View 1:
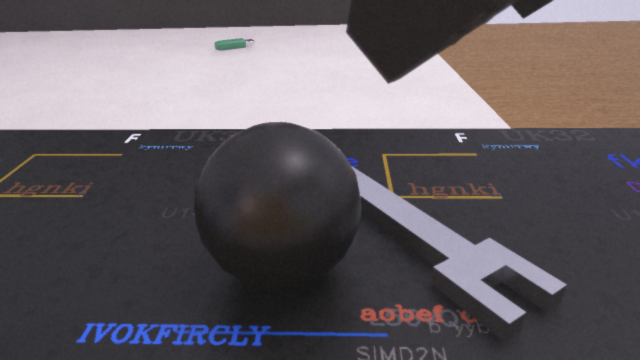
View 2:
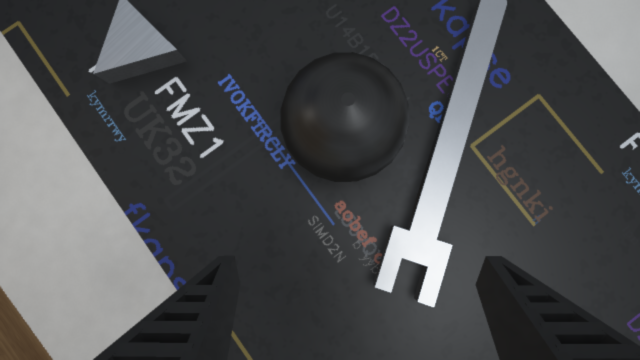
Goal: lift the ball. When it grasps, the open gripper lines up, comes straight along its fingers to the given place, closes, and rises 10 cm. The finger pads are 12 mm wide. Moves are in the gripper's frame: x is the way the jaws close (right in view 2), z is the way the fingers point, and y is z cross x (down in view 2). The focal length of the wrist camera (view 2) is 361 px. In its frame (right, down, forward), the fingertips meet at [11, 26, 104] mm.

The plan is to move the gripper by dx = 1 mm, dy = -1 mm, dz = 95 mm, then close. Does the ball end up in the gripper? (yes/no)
yes

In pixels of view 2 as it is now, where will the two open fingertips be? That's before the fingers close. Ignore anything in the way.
[275, 123] and [414, 122]

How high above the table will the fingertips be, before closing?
37 mm
